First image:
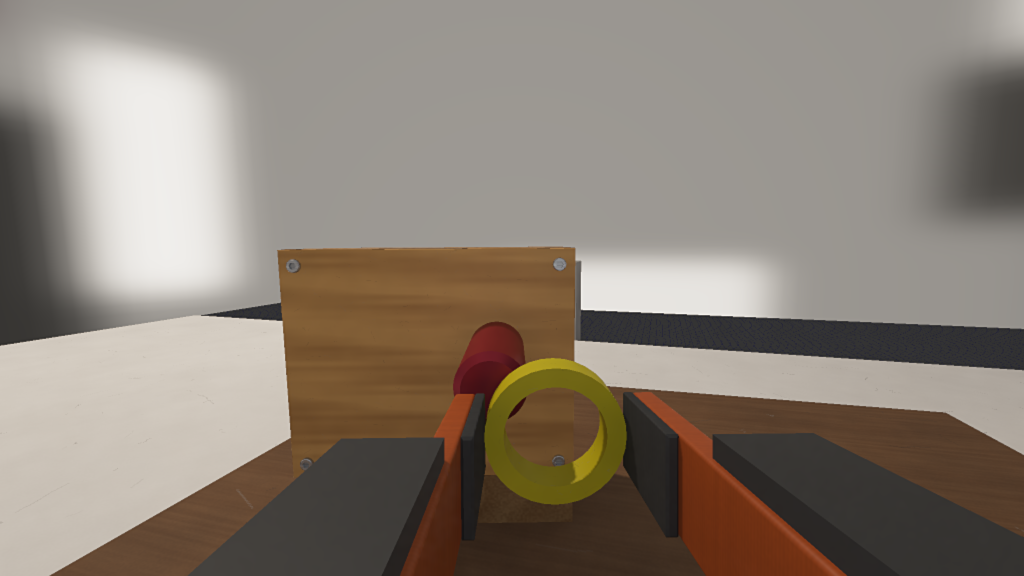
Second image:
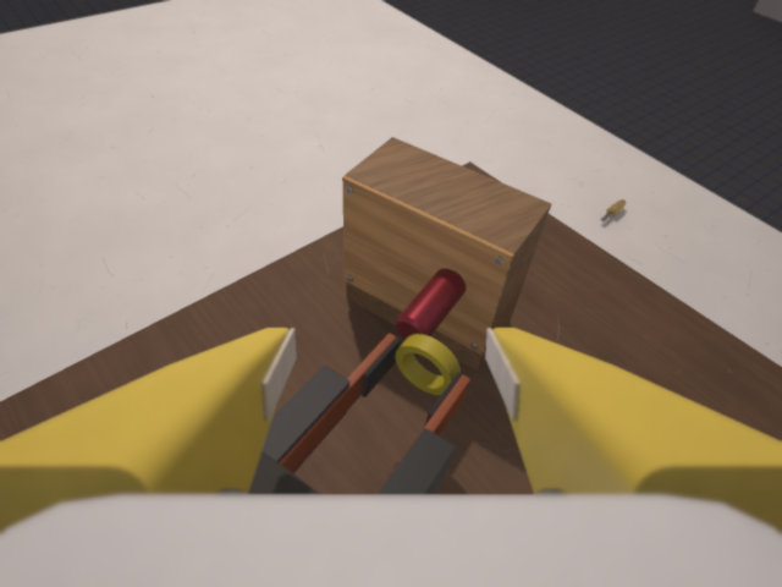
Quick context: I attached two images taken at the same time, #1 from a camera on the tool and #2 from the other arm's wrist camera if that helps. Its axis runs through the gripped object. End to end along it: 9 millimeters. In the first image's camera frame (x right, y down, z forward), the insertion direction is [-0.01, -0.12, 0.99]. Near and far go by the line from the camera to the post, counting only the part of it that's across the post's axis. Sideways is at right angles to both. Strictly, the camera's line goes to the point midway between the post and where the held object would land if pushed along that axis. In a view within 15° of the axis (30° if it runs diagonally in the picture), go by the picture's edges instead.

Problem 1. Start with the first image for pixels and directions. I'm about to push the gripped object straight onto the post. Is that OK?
No. Move the gripped object 15.1 mm to the left and 8.3 mm toward the viewer. Then slide it straight on.
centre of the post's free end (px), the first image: [490, 390]
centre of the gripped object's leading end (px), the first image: [552, 421]
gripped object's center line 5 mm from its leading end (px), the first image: [553, 430]
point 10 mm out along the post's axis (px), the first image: [487, 405]
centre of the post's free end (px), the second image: [409, 333]
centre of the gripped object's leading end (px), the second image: [432, 358]
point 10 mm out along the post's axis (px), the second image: [398, 346]
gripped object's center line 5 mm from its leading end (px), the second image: [427, 365]
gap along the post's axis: 1.4 mm
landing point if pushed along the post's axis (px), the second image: [433, 356]
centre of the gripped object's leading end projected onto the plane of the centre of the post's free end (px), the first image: [551, 419]
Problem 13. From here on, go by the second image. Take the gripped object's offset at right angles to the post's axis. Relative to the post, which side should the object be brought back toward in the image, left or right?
Left
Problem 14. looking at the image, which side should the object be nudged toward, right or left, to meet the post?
left
